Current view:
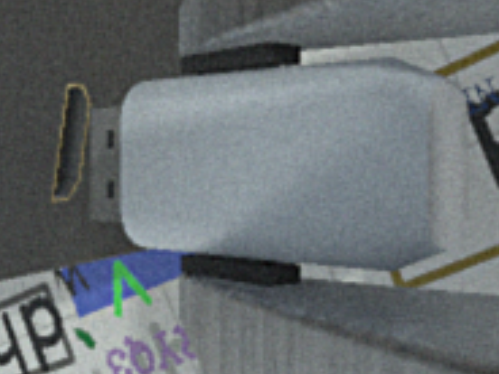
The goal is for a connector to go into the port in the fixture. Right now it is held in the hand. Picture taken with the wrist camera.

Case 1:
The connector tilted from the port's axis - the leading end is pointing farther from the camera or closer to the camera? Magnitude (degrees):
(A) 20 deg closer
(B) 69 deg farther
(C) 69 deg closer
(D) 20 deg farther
D
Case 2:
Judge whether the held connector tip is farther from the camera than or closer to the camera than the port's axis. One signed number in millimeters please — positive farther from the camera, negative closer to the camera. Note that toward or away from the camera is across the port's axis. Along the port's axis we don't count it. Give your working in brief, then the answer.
Leading end at (104, 164), port at (72, 143)
Gap along the axis ≈ 3.3 mm
Pushed straight in, it lands at (83, 159)
Its miss has a component of 14.7 px farther from the camera
Scale that way ≈ 4.51 px/mm
Offset = 14.7 / 4.51 = 3.3 mm
Answer: +3.3
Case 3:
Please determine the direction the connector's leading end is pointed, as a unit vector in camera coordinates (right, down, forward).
[-0.72, 0.00, 0.70]
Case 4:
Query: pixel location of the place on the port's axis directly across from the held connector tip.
(93, 147)
